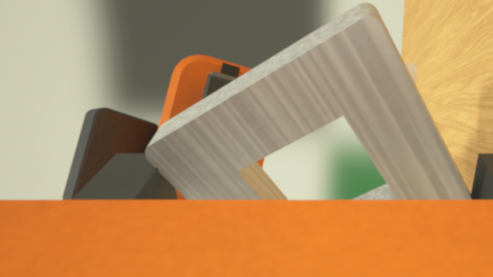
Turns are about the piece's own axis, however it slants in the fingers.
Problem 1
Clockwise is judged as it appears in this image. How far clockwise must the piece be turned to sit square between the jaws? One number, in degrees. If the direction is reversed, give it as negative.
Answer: 31
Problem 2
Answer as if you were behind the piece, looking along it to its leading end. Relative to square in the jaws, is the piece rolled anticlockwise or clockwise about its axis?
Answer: Anticlockwise
